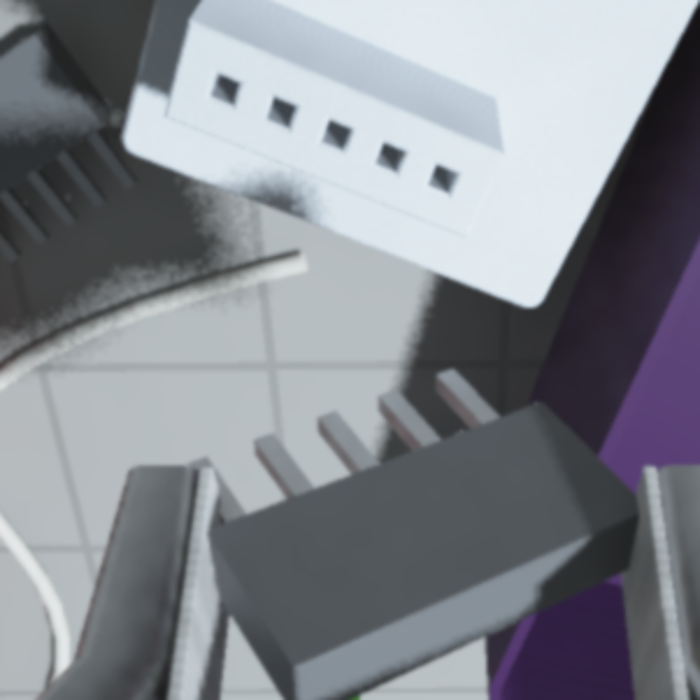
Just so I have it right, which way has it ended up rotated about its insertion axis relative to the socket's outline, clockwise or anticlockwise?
Anticlockwise

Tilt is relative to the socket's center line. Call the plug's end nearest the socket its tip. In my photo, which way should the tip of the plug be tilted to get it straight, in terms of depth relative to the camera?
Away from the camera

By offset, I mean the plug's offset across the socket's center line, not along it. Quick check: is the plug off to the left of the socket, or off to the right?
It's off to the right.

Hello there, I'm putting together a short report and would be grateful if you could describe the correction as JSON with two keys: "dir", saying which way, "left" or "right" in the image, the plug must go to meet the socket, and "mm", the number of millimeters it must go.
{"dir": "left", "mm": 4.4}

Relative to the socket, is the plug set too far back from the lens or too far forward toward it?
Too far back from the lens, 16.4 mm.

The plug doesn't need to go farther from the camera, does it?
No, it doesn't.

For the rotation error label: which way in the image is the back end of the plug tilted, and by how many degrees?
Right, 32.9°

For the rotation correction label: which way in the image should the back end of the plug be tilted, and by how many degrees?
Left, 32.9°

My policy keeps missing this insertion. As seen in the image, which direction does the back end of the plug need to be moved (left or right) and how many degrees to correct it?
Left, 32.9 degrees
